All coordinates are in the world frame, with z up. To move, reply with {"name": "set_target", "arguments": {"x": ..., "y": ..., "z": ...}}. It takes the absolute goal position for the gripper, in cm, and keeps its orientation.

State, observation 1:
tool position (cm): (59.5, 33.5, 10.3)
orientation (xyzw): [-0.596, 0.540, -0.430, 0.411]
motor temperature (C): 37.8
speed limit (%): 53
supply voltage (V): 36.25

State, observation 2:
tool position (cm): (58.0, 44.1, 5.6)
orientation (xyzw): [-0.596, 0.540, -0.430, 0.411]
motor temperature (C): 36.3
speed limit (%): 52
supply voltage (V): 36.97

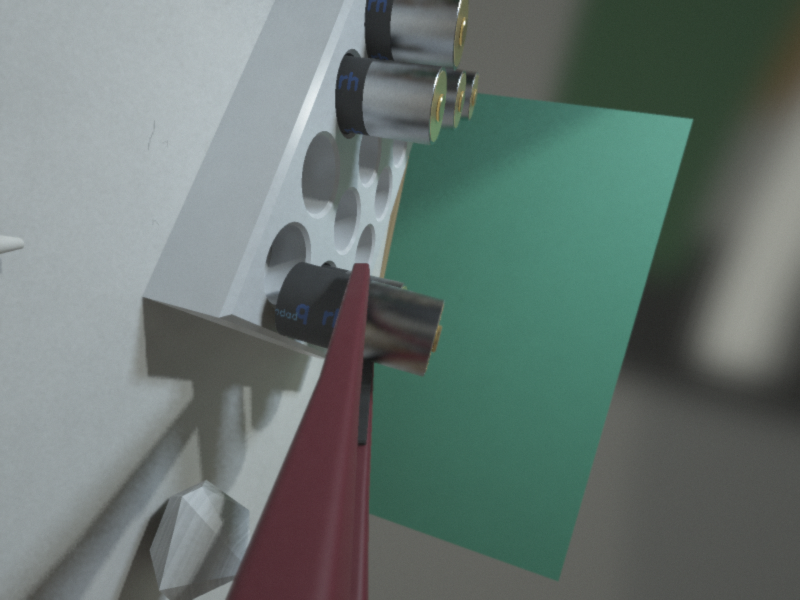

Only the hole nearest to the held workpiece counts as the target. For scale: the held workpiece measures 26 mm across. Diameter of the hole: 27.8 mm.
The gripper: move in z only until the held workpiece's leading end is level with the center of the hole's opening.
{"name": "set_target", "arguments": {"x": 58.0, "y": 44.1, "z": 5.2}}
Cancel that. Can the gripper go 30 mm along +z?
{"name": "set_target", "arguments": {"x": 58.0, "y": 44.1, "z": 8.6}}
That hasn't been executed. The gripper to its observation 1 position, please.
{"name": "set_target", "arguments": {"x": 59.5, "y": 33.5, "z": 10.3}}
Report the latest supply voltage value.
36.97 V
